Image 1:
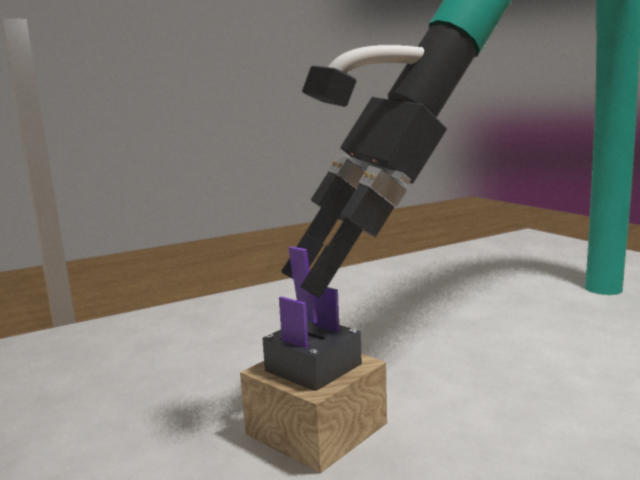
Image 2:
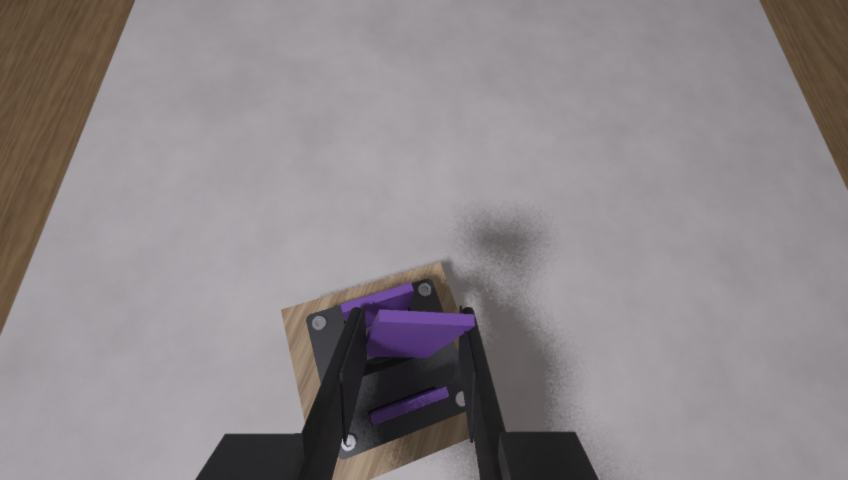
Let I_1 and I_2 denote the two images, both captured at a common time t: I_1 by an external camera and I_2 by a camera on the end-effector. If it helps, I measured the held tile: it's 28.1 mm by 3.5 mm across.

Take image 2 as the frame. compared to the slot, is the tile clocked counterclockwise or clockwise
clockwise
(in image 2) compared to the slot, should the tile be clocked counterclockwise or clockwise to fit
counterclockwise
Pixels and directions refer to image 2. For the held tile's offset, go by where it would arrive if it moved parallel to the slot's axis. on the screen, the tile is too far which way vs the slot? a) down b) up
b
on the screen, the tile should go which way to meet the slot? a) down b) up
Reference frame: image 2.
a
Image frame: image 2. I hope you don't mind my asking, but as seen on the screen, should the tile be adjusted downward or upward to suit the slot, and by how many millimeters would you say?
Downward, 1.3 mm
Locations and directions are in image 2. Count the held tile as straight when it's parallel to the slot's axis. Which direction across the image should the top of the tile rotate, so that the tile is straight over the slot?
Left
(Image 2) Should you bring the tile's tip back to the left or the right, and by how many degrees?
The right, 7°
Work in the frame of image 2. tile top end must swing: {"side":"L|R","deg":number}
{"side":"L","deg":7}
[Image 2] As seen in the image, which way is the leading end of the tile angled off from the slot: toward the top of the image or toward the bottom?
bottom
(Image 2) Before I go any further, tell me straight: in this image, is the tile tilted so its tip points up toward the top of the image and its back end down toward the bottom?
No
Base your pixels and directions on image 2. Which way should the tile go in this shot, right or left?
It should go left.
